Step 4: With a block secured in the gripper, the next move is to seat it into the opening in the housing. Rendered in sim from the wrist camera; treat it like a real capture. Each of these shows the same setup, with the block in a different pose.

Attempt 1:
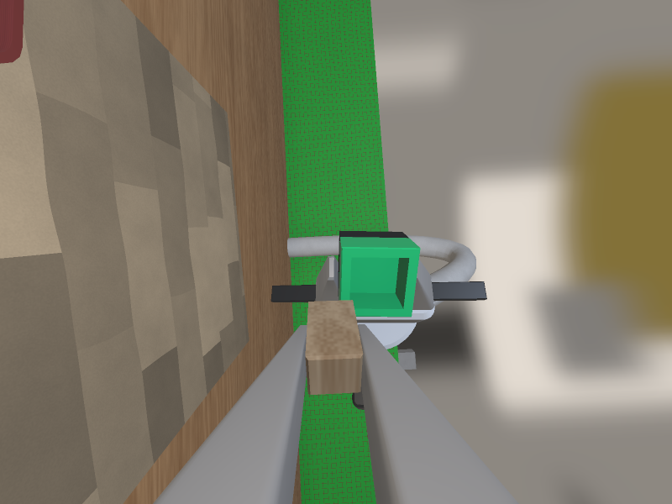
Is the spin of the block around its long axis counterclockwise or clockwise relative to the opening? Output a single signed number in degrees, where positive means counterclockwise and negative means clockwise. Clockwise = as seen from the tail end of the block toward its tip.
1

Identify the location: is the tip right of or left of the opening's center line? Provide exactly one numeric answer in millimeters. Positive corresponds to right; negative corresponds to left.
-19

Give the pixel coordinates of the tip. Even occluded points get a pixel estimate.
(330, 316)

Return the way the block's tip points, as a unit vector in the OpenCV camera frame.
[-0.05, -0.44, 0.90]

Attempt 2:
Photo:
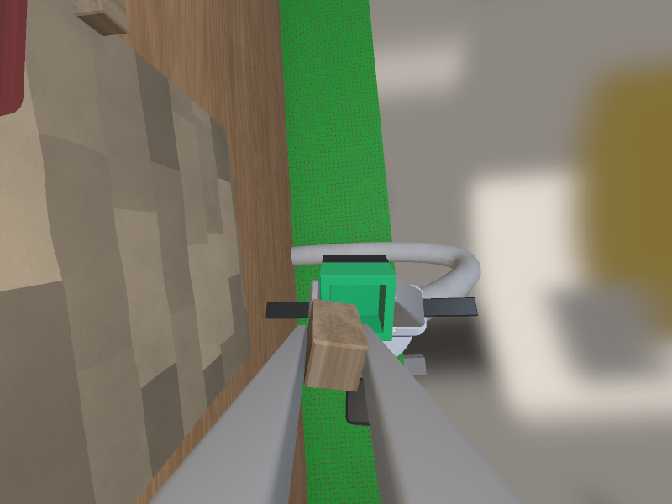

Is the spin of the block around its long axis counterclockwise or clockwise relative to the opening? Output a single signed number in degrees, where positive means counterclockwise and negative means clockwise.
-11

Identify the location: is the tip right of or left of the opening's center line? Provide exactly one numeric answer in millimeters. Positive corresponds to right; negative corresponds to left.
-10

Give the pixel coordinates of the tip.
(330, 319)

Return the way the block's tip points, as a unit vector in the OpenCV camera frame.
[-0.08, -0.29, 0.95]

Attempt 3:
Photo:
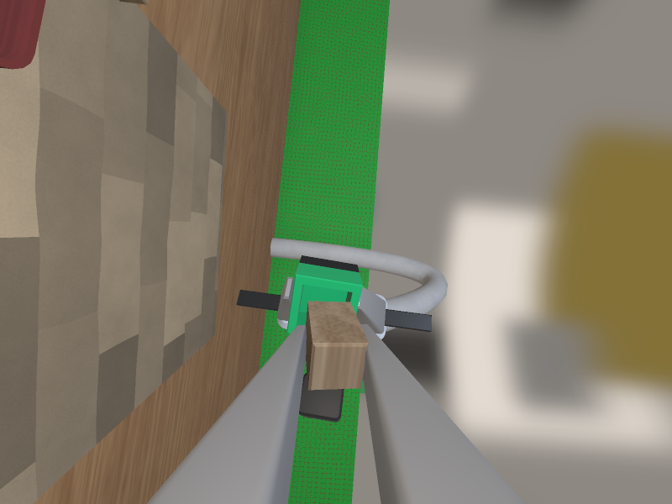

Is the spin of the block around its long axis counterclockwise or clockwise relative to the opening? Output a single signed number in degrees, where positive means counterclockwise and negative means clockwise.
4

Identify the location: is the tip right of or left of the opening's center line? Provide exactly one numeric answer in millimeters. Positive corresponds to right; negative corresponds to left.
1

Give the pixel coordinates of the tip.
(327, 319)

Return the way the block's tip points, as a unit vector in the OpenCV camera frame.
[-0.15, -0.29, 0.95]

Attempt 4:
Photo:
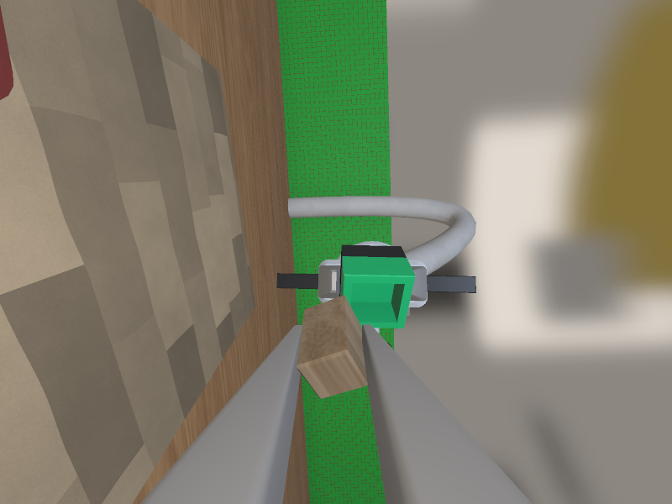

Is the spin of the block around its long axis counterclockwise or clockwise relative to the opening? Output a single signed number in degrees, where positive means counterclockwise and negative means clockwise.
26

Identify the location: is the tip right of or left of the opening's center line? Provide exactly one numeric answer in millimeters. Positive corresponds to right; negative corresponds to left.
-16

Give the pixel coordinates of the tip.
(333, 316)

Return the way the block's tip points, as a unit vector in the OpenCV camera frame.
[0.01, -0.45, 0.89]

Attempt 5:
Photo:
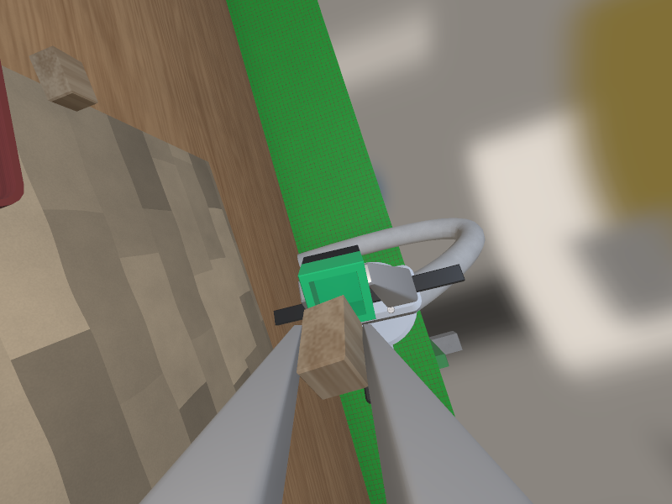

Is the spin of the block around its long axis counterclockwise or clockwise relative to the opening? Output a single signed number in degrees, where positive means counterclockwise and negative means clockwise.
14

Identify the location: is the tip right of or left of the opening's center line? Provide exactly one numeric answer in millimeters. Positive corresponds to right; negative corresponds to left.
-2

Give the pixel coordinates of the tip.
(333, 315)

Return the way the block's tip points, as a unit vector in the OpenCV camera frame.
[0.01, -0.52, 0.85]

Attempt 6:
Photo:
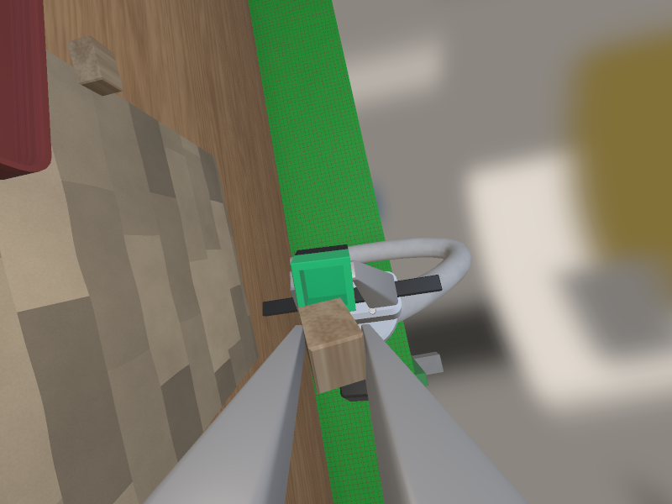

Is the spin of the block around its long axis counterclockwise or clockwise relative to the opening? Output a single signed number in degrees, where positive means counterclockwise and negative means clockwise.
1

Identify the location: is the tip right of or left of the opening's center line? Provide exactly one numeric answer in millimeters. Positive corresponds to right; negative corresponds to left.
0

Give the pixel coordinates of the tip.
(322, 320)

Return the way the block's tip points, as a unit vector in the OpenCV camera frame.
[-0.24, -0.25, 0.94]

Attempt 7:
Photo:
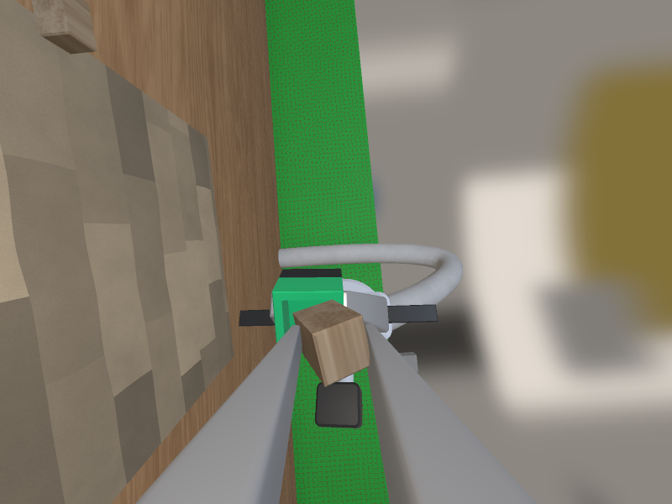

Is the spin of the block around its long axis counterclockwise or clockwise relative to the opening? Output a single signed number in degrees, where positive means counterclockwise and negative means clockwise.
10

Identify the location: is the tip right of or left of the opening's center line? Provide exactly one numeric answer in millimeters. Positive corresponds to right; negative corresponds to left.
3

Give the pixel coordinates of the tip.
(317, 325)

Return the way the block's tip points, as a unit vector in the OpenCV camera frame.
[-0.37, -0.02, 0.93]

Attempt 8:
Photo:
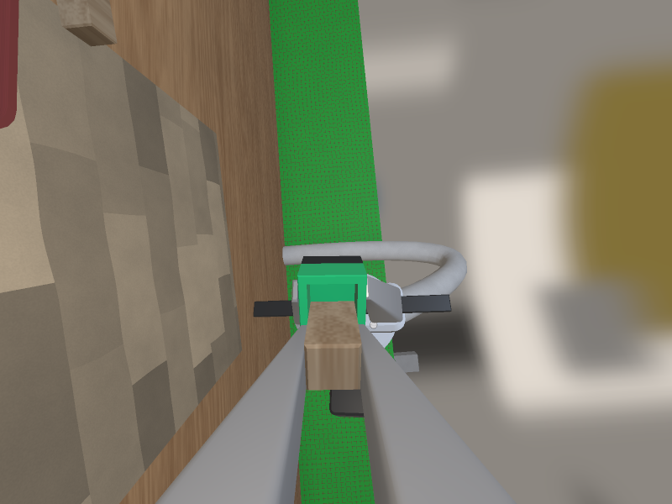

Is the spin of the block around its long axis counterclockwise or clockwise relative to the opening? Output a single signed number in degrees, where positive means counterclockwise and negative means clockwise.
0

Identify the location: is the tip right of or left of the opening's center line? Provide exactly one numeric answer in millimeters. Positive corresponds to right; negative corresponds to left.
0

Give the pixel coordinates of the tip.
(332, 319)

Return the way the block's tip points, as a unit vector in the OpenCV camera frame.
[-0.01, -0.30, 0.95]
